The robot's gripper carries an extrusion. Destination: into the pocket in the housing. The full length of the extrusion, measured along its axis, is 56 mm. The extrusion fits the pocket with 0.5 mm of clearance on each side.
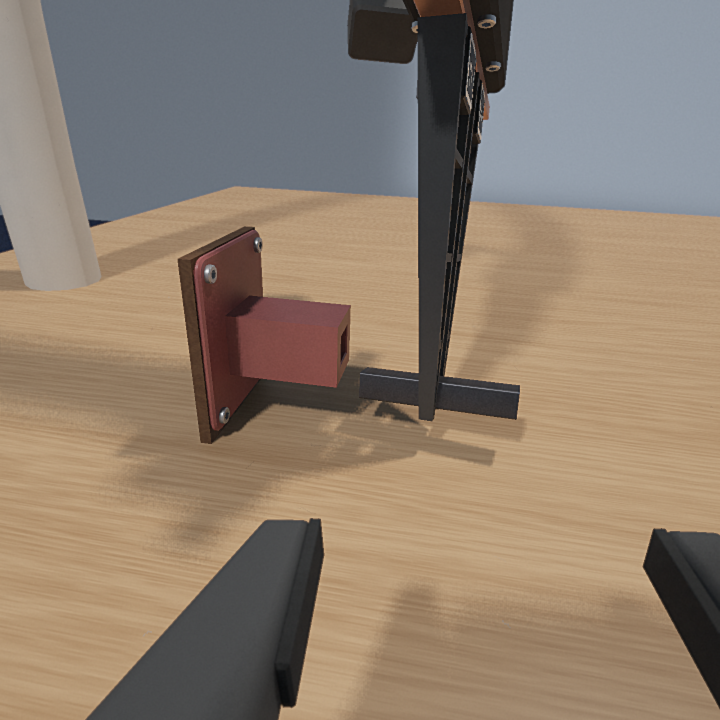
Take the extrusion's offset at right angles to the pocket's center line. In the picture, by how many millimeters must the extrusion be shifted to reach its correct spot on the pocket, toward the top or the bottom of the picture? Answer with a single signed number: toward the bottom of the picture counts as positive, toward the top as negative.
-13 mm

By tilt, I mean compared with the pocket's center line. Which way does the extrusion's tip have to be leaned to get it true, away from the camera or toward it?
Toward

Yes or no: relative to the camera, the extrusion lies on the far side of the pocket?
Yes
